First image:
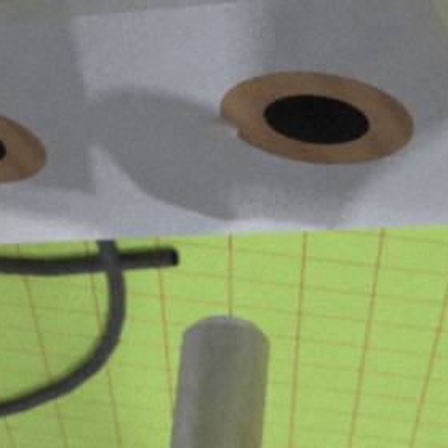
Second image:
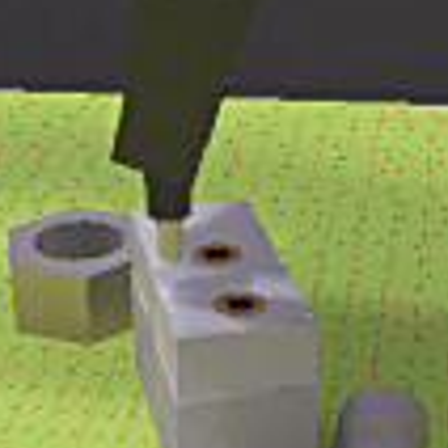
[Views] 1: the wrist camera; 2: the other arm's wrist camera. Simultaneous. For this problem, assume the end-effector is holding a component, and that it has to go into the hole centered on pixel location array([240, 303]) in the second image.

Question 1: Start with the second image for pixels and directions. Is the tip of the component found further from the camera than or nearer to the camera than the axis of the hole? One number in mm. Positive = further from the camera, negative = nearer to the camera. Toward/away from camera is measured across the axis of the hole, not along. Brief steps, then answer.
The second image: tip at [172, 259], hole at [240, 303]
The first image: tip at [227, 326], hole at [316, 119]
Let g be the gap along the axis, d the offset away from the second image's camera, and s the offset to the right in the second image
s ≈ -13.9 mm
In the second image it looks 9.5 mm out along the axis: 0.88 g + 0.48 d + 0.01 s = 9.5
In the first image it looks -4.0 mm across the axis (right is positive): -0.98 d - 0.2 s = -4.0
Solving: g = 7.2 mm, d = 6.9 mm
So: 6.9
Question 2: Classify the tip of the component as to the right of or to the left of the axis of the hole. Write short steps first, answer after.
Tip at [172, 259], hole at [240, 303]
Gap along the axis ≈ 7.2 mm
Pushed straight in, it lands at [173, 289]
Its miss has a component of 66.4 px to the left
Scale that way ≈ 4.78 px/mm
Offset = 66.4 / 4.78 = 13.9 mm
So: Left
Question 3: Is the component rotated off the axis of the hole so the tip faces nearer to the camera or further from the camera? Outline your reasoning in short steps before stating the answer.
If it were straight, the component would be seen about 63° from end-on
It's seen about 62° from end-on
Its tail end leans 63 - 62 = 1° nearer to the camera, so its tip points further from the camera
So: Further
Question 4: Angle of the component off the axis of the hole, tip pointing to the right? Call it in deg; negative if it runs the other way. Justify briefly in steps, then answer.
Tip at [172, 259]
10 mm back along its center line: [170, 216]
If it were straight, that would be at [171, 215]
The difference has a component of 1.0 px to the left
At about 4.86 px/mm, that's 1.0 / 4.86 = 0.2 mm
Its tail end leans asin(0.2 / 10) = 1° that way, so its tip points to the right
So: 1
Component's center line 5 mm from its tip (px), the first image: [219, 406]
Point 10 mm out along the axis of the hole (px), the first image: [297, 283]
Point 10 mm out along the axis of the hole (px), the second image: [239, 260]
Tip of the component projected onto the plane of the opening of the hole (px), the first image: [241, 219]
